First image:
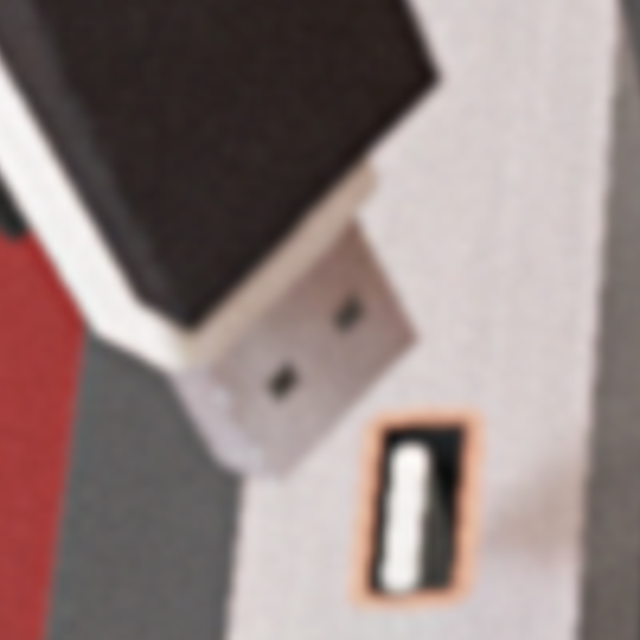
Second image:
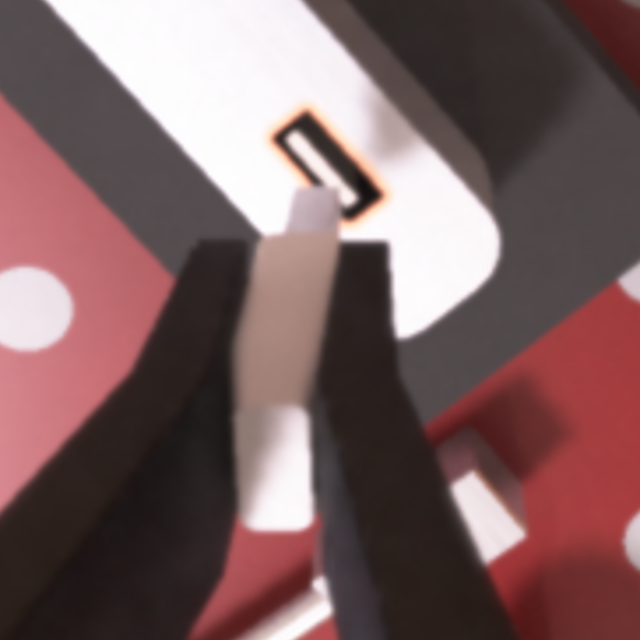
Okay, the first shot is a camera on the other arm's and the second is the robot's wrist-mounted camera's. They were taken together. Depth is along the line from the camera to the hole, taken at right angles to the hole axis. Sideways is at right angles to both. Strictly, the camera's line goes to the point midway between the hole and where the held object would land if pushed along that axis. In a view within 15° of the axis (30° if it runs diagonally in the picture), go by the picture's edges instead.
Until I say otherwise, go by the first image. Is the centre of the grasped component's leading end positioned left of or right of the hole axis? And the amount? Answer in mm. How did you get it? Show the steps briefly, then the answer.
Tip at (322, 400), hole at (417, 507)
Gap along the axis ≈ 11.5 mm
Pushed straight in, it lands at (371, 534)
Its miss has a component of 52.5 px left
Scale that way ≈ 18.3 px/mm
Offset = 52.5 / 18.3 = 2.9 mm
So: Left, 2.9 mm
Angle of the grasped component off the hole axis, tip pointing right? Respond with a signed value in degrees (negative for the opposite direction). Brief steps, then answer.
Tip at (322, 400)
10 mm back along its center line: (256, 279)
If it were straight, that would be at (276, 276)
The difference has a component of 20.2 px left
At about 19.58 px/mm, that's 20.2 / 19.58 = 1.0 mm
Its tail end leans asin(1.0 / 10) = 6° that way, so its tip points right
So: +6
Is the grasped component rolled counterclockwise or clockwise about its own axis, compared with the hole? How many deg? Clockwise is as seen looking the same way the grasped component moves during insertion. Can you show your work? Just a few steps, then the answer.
Across its tip, its midline runs from (248, 477) to (395, 325)
Matched to the hole, that would run from (313, 487) to (330, 315)
So it's rolled about 38° clockwise
So: Clockwise, 38 deg
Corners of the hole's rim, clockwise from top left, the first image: (379, 422), (471, 417), (457, 594), (362, 599)
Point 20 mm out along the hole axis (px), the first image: (333, 268)
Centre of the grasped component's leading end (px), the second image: (318, 241)
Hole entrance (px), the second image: (328, 166)
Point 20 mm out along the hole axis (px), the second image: (325, 250)
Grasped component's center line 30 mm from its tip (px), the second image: (283, 416)
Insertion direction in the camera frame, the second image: [-0.08, -0.26, 0.96]
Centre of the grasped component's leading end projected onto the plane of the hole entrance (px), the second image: (321, 193)
